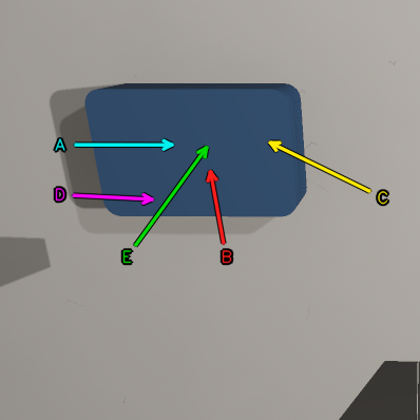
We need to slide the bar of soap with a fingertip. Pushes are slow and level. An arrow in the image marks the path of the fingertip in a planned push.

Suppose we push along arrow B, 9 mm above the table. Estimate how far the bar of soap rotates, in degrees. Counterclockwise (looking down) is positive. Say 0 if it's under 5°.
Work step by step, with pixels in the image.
The push goes from (223, 242) to (210, 171).
In the image, it goes mostly up.
The center of mass is at (203, 149).
The push's line passes through the center of mass.
Pushing up, through the center of mass, slides it with almost no turn.
Answer: 0
